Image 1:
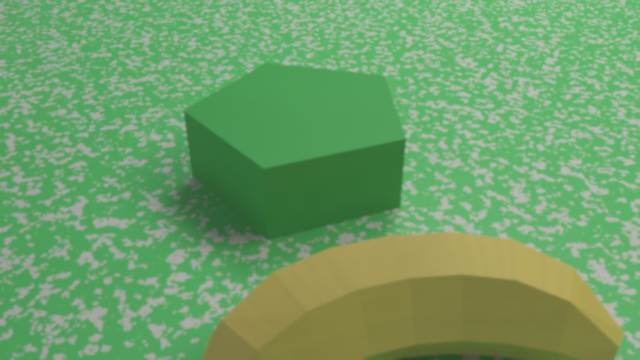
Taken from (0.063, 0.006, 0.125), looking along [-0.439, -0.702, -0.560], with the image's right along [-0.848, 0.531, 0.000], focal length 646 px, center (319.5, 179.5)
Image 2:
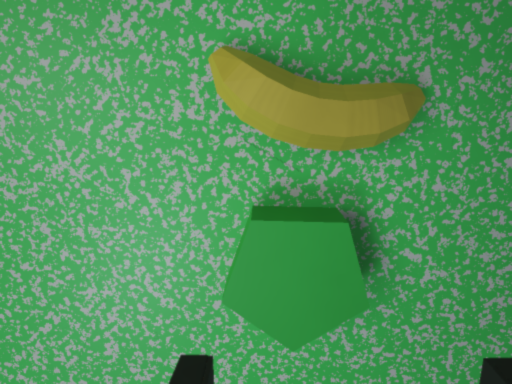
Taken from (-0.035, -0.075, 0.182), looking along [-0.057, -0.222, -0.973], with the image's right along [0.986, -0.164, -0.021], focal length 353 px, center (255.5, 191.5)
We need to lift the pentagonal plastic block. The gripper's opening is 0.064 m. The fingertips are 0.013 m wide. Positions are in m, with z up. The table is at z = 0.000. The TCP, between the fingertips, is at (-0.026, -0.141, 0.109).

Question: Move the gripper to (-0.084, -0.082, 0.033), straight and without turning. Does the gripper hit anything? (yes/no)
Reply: no

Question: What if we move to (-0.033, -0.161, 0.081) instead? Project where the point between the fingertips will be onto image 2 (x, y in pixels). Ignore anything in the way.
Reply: (310, 370)

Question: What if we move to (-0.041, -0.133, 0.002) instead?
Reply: (270, 220)

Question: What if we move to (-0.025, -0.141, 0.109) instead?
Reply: (348, 378)

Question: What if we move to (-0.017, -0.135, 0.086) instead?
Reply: (354, 302)

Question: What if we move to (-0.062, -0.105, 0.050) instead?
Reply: (208, 200)
